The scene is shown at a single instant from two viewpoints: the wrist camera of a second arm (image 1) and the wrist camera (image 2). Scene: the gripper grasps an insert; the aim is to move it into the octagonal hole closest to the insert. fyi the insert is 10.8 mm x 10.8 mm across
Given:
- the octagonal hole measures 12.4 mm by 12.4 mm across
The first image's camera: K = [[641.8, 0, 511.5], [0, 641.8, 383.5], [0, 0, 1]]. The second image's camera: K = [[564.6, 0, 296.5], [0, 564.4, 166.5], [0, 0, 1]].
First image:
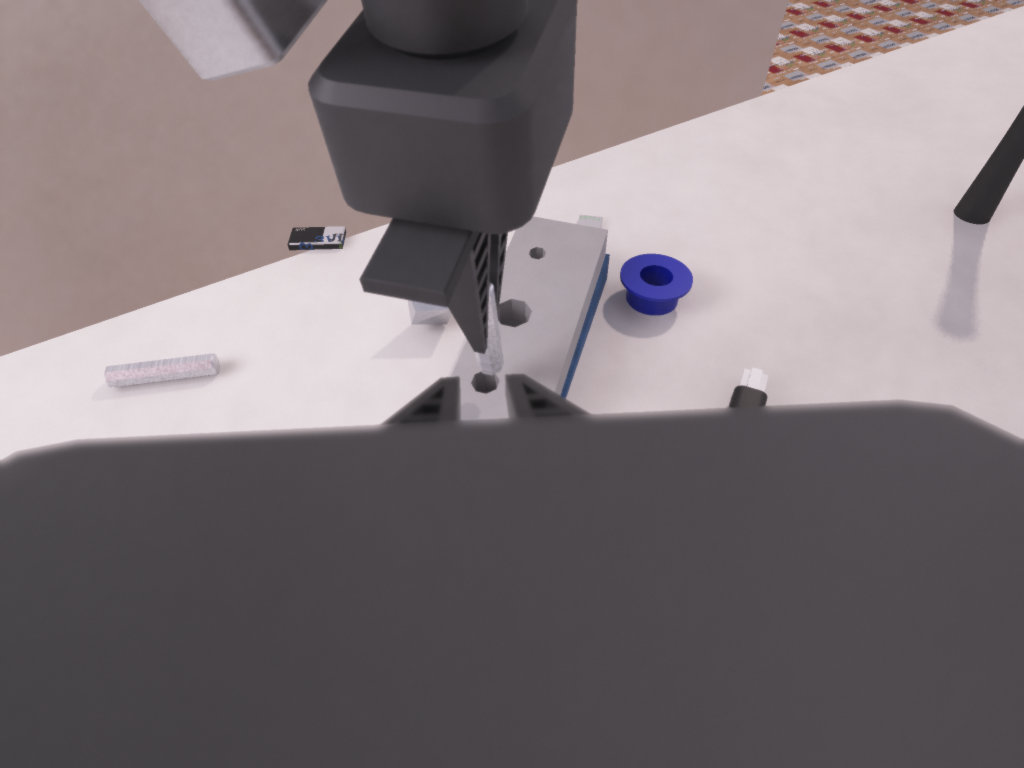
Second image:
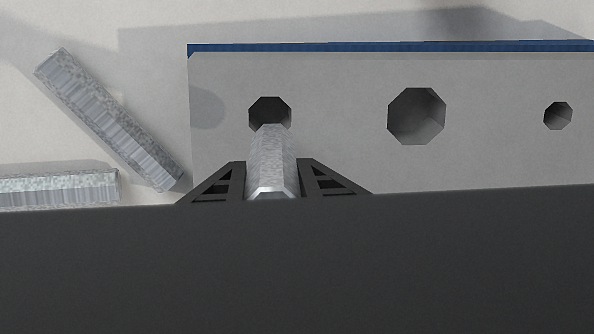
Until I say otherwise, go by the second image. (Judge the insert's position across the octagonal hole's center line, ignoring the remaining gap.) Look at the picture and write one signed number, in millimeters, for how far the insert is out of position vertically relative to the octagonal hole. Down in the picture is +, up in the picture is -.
+3.6 mm

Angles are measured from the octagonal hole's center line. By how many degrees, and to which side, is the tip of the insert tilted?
2° to the right

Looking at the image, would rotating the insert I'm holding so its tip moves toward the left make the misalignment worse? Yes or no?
No
